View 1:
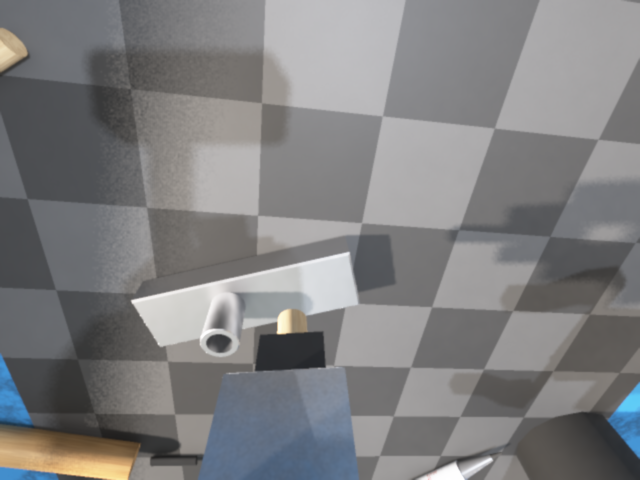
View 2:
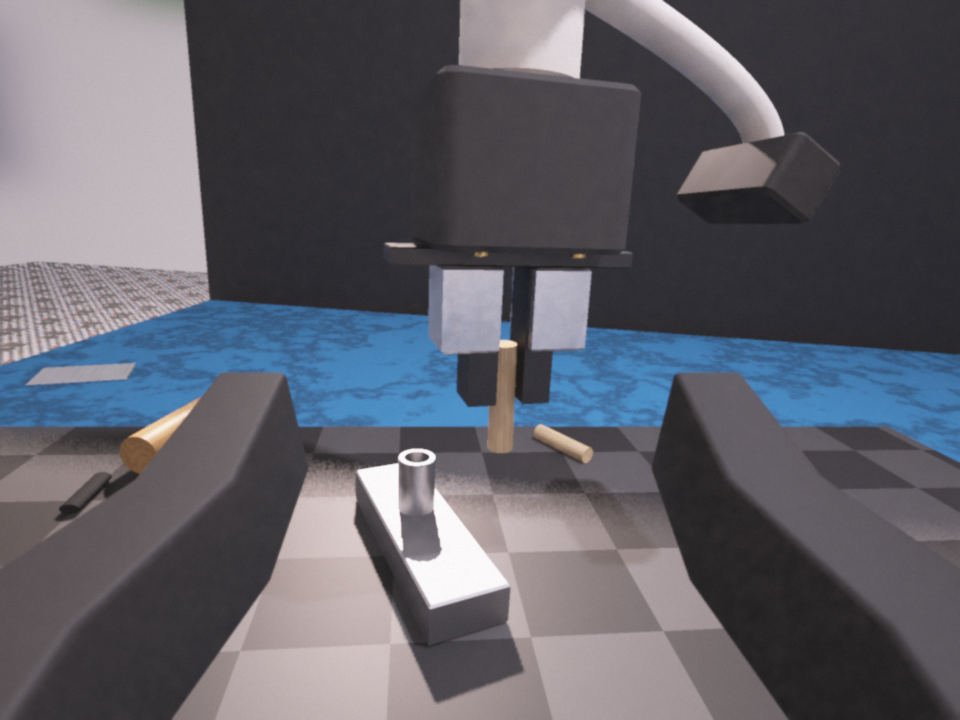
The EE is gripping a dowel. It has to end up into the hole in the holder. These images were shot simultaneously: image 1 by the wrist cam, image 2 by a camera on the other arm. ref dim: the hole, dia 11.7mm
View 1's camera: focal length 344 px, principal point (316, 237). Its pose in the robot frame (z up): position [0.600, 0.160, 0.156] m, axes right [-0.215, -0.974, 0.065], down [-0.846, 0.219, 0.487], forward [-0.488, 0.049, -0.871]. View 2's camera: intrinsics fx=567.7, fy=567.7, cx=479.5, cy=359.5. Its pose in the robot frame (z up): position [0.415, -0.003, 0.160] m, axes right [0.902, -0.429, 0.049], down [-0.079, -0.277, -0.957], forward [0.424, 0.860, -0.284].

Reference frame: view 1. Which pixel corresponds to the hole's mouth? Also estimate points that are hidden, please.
(219, 343)

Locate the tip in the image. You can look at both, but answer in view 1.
(292, 319)

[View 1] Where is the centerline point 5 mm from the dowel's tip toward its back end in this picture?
(292, 329)

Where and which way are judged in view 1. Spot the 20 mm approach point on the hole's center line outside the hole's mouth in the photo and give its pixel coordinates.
(210, 382)

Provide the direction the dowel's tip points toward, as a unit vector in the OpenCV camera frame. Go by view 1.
[-0.07, -0.51, 0.86]

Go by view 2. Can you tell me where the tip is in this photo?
(500, 447)

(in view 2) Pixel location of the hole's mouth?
(417, 457)

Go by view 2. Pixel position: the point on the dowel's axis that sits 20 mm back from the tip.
(501, 401)

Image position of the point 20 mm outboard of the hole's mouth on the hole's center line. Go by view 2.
(417, 416)

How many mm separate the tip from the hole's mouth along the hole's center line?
19 mm

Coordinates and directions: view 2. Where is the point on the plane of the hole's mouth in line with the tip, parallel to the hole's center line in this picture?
(497, 488)

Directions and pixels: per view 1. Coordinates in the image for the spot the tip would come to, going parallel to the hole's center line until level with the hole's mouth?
(292, 287)

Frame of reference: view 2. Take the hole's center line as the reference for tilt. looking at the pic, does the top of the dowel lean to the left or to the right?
left

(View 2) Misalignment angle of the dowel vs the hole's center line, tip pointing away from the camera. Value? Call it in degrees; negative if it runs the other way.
0

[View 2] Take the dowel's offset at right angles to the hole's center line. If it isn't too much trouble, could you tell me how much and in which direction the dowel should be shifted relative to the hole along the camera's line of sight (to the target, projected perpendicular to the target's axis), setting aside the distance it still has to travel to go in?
26 mm away from the camera

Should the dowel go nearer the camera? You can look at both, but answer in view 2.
No

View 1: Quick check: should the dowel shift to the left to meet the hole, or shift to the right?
It should shift to the left.

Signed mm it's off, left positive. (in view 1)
-27 mm
